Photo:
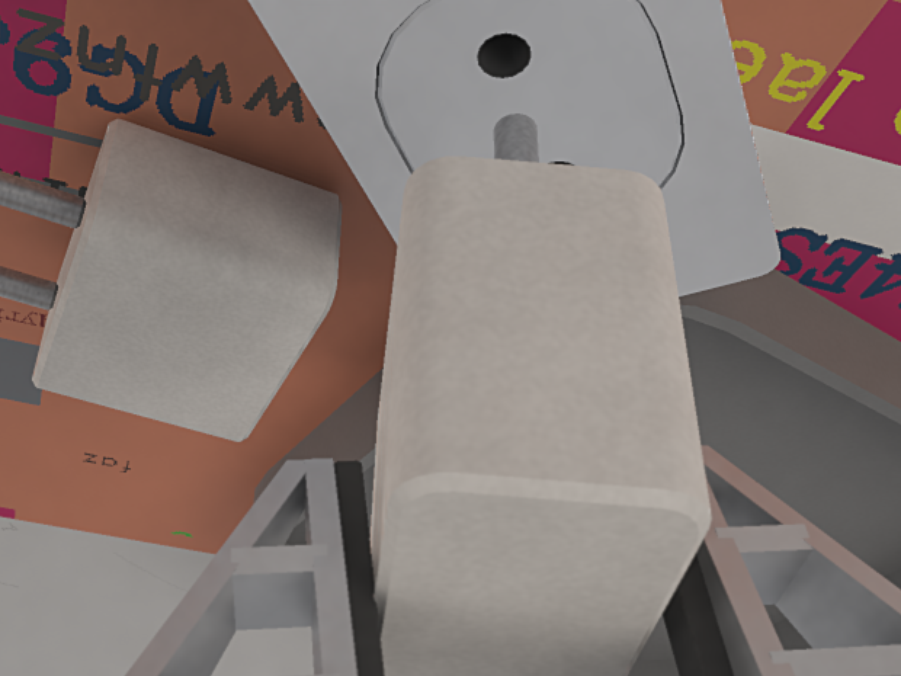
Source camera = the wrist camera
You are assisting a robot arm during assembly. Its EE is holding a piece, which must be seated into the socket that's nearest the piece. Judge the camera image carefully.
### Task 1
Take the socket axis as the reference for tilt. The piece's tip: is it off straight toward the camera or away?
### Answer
Away, by 2.5°.
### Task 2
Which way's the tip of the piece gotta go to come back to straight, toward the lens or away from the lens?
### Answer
Toward
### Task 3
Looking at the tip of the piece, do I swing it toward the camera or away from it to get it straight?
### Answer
Toward
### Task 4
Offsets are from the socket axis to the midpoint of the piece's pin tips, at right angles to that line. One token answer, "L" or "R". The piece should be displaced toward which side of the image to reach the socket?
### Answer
R
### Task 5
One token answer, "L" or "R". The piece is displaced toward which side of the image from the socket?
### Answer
L
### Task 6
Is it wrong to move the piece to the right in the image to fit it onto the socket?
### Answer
No
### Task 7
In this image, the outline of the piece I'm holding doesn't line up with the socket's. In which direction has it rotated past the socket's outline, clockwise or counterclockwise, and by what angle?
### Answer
Clockwise, 28.1°.
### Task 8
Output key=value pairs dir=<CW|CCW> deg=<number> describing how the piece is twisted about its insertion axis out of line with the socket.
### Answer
dir=CW deg=28.1
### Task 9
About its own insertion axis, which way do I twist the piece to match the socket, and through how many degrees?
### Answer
Counterclockwise, through 28.1 degrees.
